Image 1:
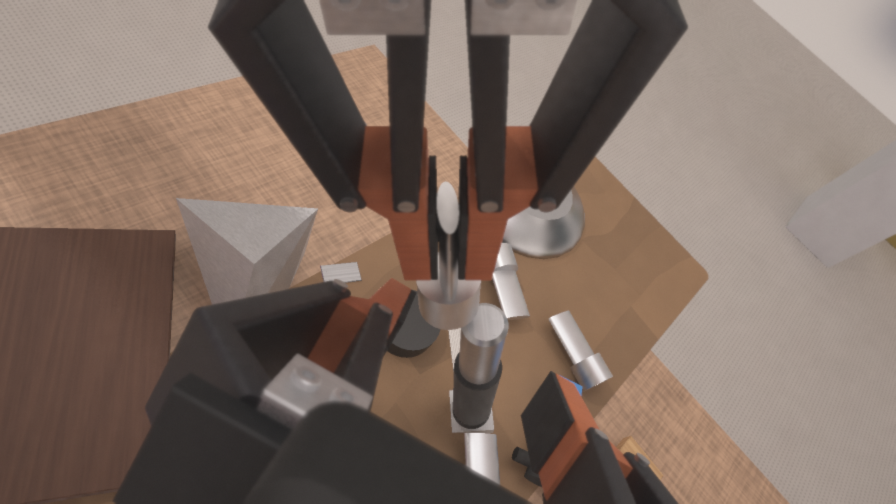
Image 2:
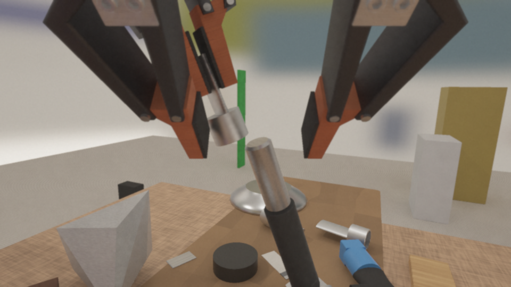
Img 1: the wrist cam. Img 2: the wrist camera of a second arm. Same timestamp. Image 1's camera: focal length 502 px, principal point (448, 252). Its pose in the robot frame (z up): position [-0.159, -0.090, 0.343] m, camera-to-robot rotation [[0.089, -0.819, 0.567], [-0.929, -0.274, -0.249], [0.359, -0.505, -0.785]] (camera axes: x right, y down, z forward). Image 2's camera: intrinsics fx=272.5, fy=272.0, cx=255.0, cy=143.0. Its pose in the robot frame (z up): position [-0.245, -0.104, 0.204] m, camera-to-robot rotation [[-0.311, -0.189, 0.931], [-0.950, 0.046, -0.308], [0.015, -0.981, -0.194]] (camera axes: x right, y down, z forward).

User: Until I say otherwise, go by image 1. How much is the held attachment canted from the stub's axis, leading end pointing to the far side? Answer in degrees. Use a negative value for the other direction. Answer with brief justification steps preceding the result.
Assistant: Leading end at (448, 303)
50 mm back along its center line: (447, 225)
If it were straight, that would be at (449, 237)
The difference has a component of 13.2 px to the far side
At about 2.52 px/mm, that's 13.2 / 2.52 = 5.2 mm
Its tail end leans asin(5.2 / 50) = 6° that way, so its leading end points to the near side
=> -6
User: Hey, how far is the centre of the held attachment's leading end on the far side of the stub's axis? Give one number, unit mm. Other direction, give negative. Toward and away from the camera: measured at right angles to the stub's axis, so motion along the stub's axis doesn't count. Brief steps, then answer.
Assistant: Image 1: leading end at (448, 303), stub at (485, 322)
Image 2: leading end at (232, 139), stub at (257, 141)
Let g be the gap along the axis, d the offset away from image 1's camera, and s the offset to the right in image 1
s ≈ -15.7 mm
In image 1 it looks 5.2 mm out along the axis: 0.4 g + 0.91 d + 0.08 s = 5.2
In image 2 it looks 7.6 mm out along the axis: 0.94 g + 0.33 d + 0.08 s = 7.6
Solving: g = 8.2 mm, d = 3.5 mm
=> 3.5
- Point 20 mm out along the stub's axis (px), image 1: (488, 302)
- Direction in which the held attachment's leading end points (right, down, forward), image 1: [0.01, 0.61, 0.79]
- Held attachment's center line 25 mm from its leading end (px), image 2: (218, 106)
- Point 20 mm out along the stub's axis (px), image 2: (248, 116)
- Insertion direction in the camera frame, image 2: [0.30, 0.89, 0.35]
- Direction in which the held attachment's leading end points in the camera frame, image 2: [0.35, 0.90, 0.25]
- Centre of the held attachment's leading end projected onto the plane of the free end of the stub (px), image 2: (236, 149)
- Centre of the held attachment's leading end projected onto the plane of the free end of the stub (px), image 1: (448, 312)
